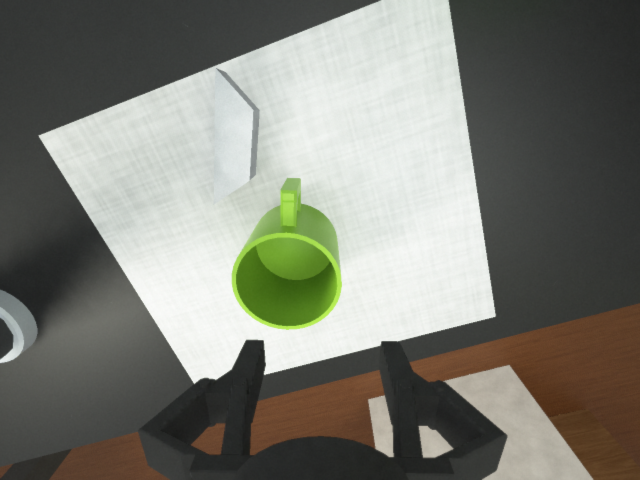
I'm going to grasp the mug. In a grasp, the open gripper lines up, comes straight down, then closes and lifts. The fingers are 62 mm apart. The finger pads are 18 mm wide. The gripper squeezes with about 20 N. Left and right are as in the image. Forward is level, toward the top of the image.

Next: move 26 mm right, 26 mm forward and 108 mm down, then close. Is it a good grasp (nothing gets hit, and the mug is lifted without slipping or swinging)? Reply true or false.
false

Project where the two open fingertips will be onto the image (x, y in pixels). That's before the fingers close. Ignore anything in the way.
(317, 236) and (392, 237)

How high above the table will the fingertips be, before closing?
48 mm
